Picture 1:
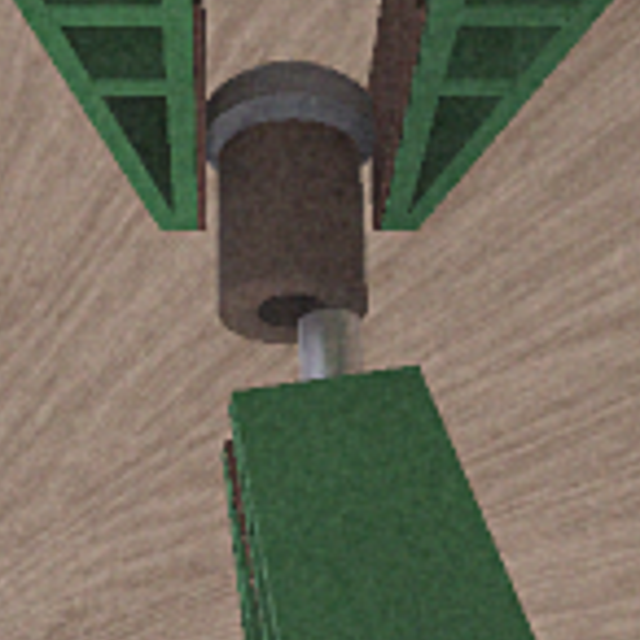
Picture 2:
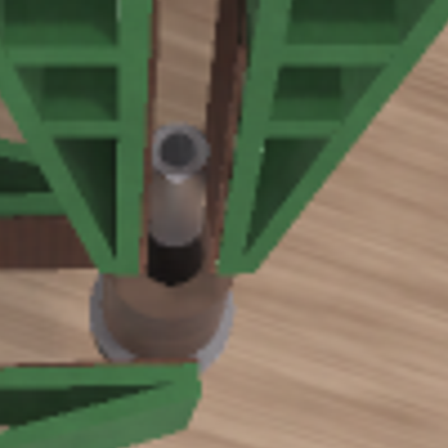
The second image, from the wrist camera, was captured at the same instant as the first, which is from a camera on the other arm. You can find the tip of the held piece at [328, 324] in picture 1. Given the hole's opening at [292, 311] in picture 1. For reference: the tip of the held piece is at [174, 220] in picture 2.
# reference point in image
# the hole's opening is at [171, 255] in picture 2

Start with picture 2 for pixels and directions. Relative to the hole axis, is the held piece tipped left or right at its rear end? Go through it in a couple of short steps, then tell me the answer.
Tip at [174, 220]
10 mm back along its center line: [176, 182]
If it were straight, that would be at [180, 185]
The difference has a component of 4.6 px left
At about 9.64 px/mm, that's 4.6 / 9.64 = 0.5 mm
Its rear end leans asin(0.5 / 10) = 3° that way, so its tip points right
Final answer: Left
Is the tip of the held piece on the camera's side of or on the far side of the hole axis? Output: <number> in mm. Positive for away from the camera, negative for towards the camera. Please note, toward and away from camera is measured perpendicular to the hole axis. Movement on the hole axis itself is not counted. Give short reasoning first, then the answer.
Picture 2: tip at [174, 220], hole at [171, 255]
Picture 1: tip at [328, 324], hole at [292, 311]
Let g be the gap along the axis, d the offset away from picture 2's camera, and s the offset to the right in picture 2
s ≈ -0.2 mm
In picture 2 it looks 3.8 mm out along the axis: 0.34 g + 0.94 d = 3.8
In picture 1 it looks 1.4 mm out along the axis: 0.88 g + 0.13 d + 0.45 s = 1.4
Solving: g = 1.2 mm, d = 3.6 mm
Final answer: +3.6
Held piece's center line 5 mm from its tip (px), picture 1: [332, 369]
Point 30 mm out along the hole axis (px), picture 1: [298, 601]
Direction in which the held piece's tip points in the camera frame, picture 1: [-0.03, -0.91, 0.41]
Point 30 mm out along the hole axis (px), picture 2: [190, 143]
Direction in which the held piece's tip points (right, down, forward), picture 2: [0.04, 0.22, 0.98]
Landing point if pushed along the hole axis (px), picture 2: [174, 223]
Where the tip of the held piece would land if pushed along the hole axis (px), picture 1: [328, 313]
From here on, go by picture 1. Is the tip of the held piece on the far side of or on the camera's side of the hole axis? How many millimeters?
0.8 mm to the far side
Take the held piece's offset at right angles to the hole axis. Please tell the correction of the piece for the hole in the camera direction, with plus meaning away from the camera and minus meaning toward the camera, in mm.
-0.8 mm
